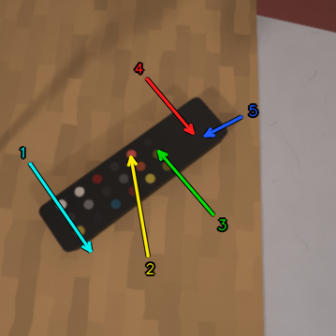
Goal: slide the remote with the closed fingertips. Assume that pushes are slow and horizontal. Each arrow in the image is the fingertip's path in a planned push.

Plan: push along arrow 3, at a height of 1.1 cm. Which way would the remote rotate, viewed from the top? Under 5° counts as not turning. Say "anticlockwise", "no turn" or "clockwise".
anticlockwise
